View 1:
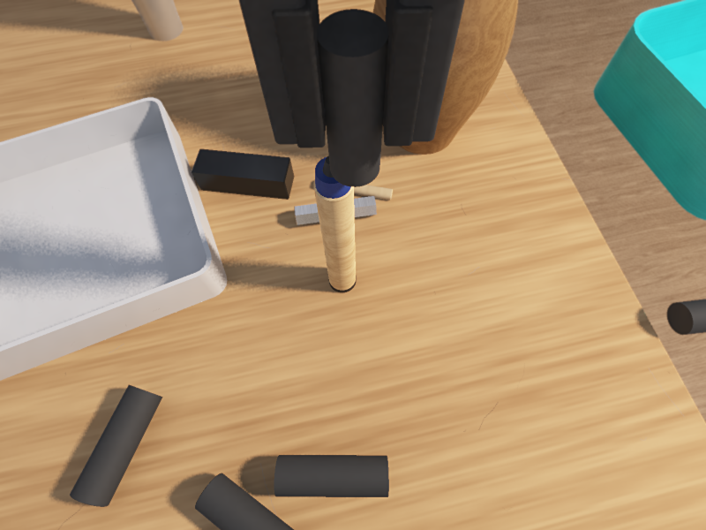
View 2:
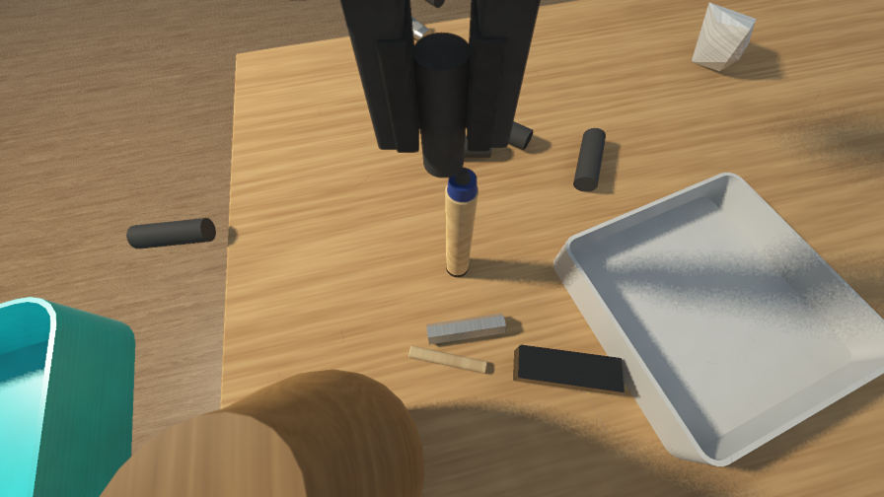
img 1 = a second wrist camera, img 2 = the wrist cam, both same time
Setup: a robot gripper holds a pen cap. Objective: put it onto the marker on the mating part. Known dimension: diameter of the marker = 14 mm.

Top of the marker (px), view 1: x=331, y=159
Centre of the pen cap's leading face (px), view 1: x=355, y=167
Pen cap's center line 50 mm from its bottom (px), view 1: x=352, y=34
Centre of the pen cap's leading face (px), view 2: x=443, y=162
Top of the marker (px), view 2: x=463, y=171
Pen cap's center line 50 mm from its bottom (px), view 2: x=441, y=53
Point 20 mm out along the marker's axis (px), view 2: x=465, y=137
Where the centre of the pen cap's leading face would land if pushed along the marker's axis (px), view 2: x=443, y=163
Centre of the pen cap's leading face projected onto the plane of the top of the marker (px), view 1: x=355, y=168
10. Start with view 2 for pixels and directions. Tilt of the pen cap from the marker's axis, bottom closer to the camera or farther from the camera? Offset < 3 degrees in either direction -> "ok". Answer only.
ok
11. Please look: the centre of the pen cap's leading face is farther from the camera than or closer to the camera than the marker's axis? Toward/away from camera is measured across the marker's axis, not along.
Farther
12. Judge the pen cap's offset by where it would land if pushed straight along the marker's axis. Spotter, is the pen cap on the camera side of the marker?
No
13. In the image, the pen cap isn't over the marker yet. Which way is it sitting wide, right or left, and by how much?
Left, 8.5 mm
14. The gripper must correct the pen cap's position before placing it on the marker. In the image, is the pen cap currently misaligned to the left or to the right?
To the left
